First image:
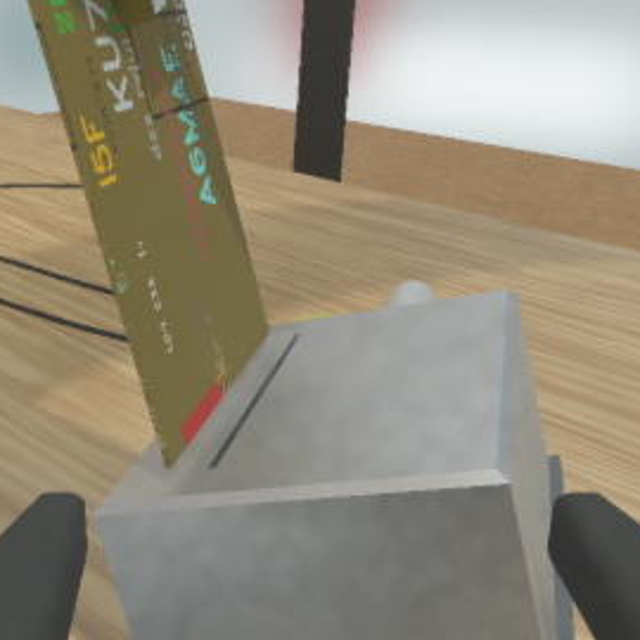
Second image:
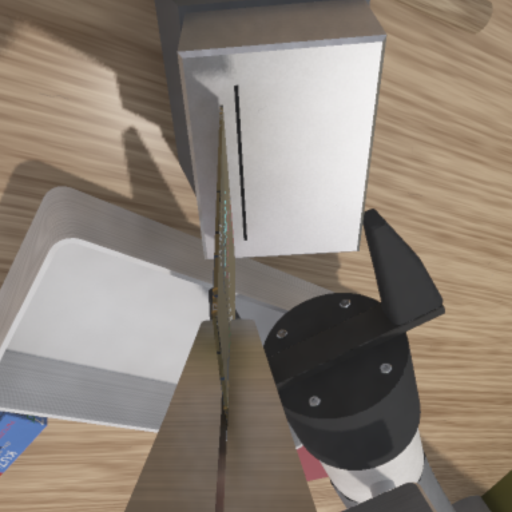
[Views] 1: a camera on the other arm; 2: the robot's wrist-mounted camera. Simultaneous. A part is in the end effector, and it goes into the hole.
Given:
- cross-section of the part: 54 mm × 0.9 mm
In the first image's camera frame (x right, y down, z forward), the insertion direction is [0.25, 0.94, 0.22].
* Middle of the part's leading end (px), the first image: [226, 391]
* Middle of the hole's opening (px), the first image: [261, 390]
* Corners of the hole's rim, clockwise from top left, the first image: [293, 336], [299, 335], [217, 464], [209, 464]
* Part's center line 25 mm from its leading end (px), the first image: [187, 248]
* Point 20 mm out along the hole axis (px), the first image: [232, 279]
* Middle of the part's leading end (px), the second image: [228, 187]
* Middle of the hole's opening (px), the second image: [241, 171]
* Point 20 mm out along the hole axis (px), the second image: [242, 206]
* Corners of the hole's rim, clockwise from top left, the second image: [234, 89], [238, 88], [247, 237], [243, 238]
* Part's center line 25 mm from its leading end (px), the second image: [227, 233]
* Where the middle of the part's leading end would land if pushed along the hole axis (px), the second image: [228, 183]
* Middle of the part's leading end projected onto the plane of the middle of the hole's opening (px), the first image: [230, 403]
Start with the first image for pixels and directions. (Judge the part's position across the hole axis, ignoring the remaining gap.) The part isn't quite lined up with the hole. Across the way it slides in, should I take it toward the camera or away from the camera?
away
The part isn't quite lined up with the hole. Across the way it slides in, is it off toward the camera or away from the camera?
toward
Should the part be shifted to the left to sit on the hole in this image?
No
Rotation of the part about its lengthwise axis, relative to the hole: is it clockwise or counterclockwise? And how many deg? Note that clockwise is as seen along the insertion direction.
0 deg
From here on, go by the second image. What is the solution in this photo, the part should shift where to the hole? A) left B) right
B
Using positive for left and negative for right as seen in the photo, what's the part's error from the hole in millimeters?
+4 mm
